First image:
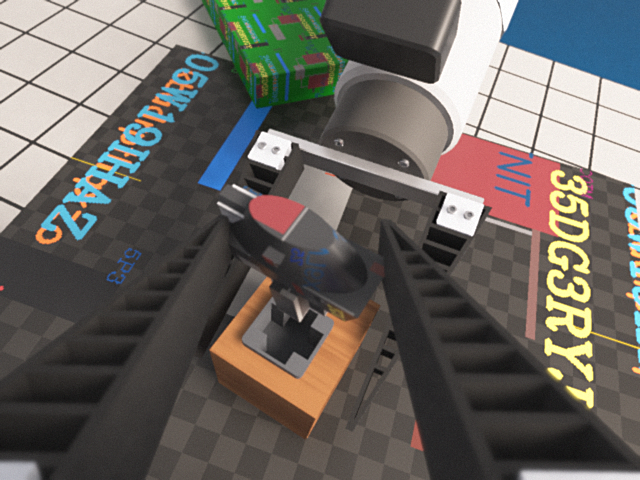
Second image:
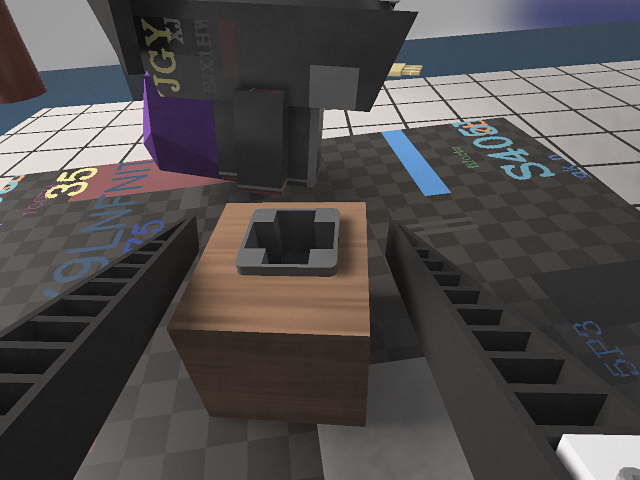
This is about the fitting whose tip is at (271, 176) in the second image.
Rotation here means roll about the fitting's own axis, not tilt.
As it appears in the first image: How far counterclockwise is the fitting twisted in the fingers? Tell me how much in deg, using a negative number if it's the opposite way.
-32
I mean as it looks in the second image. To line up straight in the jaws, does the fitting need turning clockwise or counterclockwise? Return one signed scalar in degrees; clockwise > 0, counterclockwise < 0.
-32
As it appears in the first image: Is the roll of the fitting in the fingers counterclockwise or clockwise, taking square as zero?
Clockwise
